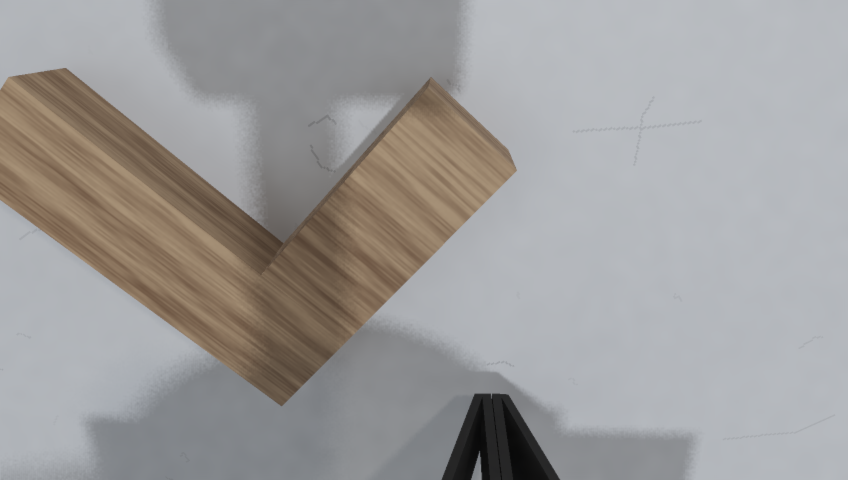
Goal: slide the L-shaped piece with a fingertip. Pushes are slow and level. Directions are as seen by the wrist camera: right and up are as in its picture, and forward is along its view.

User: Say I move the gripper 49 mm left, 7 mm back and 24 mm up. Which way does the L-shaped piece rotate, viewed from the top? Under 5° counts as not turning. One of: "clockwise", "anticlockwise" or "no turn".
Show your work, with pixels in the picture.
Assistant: The push goes from [490, 421] to [240, 309].
In the picture, it goes mostly left.
The center of mass is at [256, 229]. Projected to the push's height, it's at [253, 233].
The push's line passes below the center of mass.
Pushing left, below the center of mass, turns it clockwise.
Answer: clockwise
